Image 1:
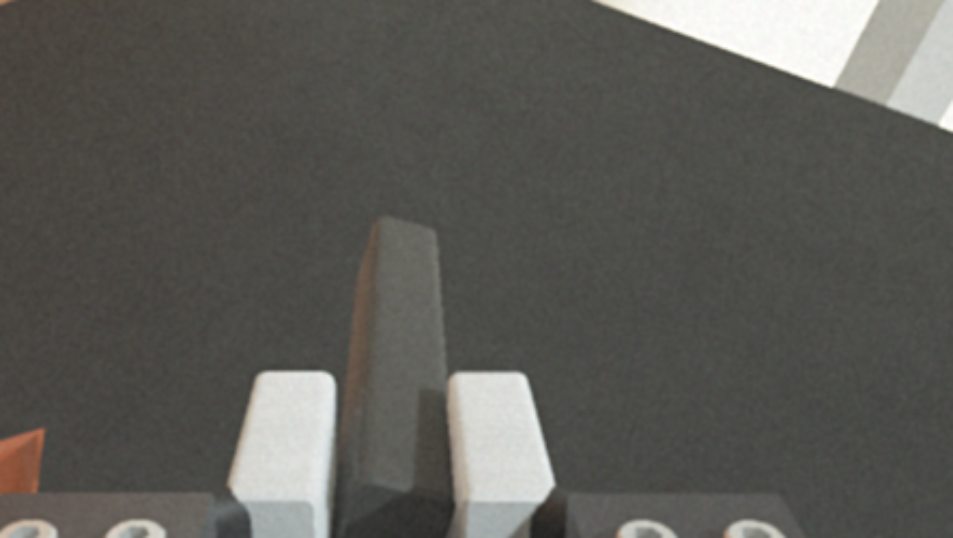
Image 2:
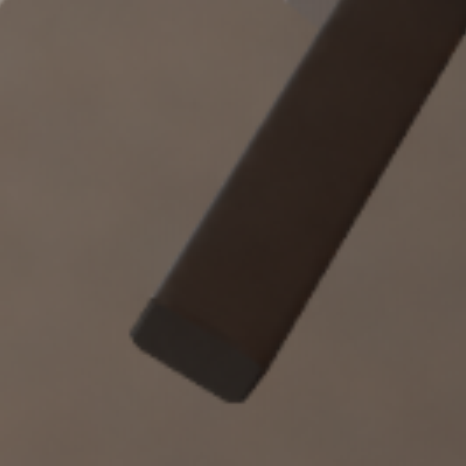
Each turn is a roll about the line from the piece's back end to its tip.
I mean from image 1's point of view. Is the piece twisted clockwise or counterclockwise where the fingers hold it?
Clockwise
